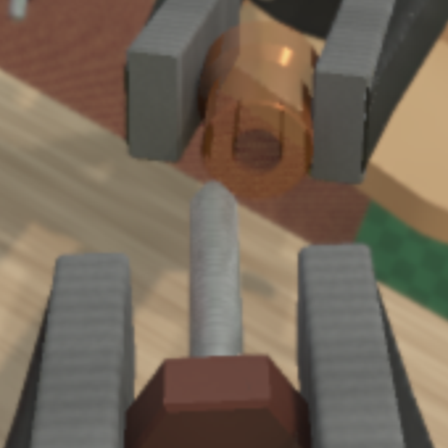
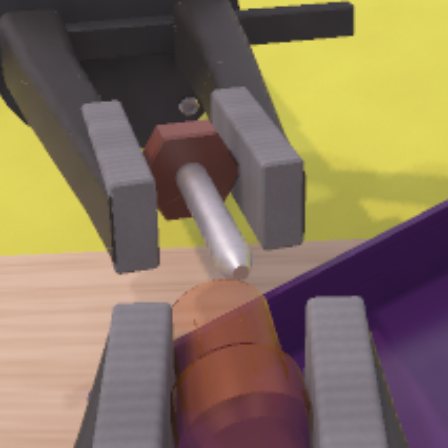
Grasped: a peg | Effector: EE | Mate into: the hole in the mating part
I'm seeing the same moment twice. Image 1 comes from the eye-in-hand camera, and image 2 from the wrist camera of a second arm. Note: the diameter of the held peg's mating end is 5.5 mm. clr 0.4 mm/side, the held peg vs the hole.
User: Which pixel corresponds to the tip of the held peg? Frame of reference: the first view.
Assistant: (212, 189)

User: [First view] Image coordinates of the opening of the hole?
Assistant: (257, 152)

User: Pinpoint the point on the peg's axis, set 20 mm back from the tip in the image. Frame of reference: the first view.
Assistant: (215, 312)

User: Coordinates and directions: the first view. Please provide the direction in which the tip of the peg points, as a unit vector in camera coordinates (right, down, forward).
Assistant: [-0.09, -0.53, 0.84]

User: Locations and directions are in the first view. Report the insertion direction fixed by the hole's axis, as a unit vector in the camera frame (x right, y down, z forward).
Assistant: [-0.02, -0.39, 0.92]

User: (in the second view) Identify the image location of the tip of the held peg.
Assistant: (241, 272)

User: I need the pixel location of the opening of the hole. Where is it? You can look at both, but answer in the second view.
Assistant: (217, 317)

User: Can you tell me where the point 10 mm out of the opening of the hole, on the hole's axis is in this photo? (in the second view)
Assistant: (206, 270)

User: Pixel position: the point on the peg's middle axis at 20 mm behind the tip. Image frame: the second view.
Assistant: (209, 211)

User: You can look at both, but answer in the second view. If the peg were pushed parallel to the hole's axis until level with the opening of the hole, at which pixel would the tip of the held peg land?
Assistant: (252, 313)

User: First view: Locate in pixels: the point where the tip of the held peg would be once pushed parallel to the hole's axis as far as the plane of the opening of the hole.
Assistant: (217, 153)

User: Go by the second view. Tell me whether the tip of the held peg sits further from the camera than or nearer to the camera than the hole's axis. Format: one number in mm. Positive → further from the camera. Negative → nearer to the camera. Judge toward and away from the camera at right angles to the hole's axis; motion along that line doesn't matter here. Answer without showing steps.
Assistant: 1

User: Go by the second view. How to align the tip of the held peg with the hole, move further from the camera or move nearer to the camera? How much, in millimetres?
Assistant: 1 mm nearer

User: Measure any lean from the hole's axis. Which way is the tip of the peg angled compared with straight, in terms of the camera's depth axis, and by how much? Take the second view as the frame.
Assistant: Toward the camera, 8.0°

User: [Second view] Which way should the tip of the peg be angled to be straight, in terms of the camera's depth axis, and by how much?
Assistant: Away from the camera, 8.0°

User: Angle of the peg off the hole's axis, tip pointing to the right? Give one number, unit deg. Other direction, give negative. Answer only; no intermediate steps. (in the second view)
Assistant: 6.1

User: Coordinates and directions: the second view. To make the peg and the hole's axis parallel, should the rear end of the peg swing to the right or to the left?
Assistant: Right

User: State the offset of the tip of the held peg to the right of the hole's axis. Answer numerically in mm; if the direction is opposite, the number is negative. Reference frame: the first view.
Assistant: -5

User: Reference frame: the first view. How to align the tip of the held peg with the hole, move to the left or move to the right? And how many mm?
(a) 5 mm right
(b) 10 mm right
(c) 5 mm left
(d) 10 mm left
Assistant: a

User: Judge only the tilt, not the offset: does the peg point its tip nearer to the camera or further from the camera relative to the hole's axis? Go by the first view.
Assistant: Nearer

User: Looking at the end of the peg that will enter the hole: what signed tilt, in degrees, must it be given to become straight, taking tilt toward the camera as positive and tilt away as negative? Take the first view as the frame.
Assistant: -8.7°

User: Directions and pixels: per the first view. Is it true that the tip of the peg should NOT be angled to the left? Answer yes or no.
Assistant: yes

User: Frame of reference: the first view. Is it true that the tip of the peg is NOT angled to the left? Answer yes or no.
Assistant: no
